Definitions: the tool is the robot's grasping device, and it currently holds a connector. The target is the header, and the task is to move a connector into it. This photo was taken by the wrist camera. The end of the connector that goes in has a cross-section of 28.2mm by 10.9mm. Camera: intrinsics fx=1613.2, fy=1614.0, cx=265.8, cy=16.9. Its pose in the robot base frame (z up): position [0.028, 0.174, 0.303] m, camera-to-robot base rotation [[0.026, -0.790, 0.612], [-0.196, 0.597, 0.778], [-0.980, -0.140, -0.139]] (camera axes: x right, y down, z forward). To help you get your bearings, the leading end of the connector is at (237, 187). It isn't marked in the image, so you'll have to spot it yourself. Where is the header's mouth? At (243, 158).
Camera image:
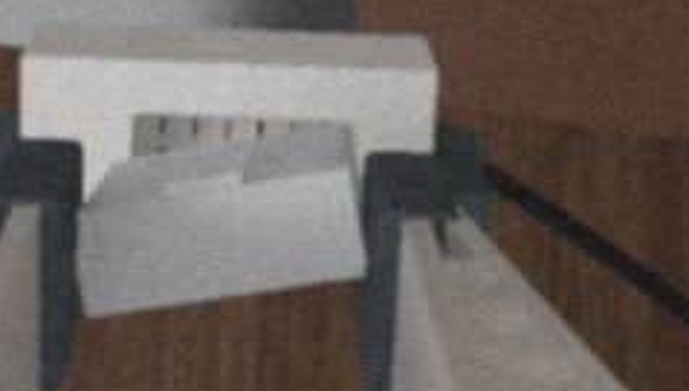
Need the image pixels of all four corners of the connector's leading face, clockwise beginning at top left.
(107, 161), (350, 121), (367, 213), (127, 250)
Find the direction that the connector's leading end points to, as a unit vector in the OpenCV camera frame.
[0.10, -0.20, 0.98]
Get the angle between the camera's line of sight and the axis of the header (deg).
20 degrees
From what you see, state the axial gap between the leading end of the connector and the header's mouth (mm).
19.1 mm
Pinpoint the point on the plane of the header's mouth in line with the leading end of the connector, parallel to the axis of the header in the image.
(238, 131)
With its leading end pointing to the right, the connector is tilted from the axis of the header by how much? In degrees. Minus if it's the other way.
6
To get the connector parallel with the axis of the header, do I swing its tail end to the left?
No
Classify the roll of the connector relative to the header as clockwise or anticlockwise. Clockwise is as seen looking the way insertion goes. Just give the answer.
Anticlockwise
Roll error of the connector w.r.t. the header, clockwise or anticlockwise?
Anticlockwise
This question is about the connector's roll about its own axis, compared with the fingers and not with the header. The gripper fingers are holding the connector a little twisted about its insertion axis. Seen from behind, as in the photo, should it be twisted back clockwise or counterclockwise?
Clockwise
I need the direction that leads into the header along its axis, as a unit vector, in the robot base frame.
[0.80, 0.60, -0.09]
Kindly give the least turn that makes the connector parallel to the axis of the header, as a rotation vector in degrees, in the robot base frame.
[4, -6, -3]
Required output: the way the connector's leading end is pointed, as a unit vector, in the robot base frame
[0.76, 0.62, -0.20]
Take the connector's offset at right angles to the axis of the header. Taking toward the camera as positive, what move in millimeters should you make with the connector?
-3.5 mm
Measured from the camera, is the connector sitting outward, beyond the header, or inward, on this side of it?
Inward
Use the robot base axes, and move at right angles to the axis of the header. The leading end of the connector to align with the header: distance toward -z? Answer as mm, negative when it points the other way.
1.3
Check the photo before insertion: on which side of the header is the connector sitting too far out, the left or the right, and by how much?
The left, 0.7 mm
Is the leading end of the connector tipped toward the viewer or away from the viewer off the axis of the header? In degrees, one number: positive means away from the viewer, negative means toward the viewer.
4
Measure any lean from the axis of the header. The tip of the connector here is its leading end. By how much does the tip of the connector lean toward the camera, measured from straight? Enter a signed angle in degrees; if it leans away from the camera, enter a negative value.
-4°
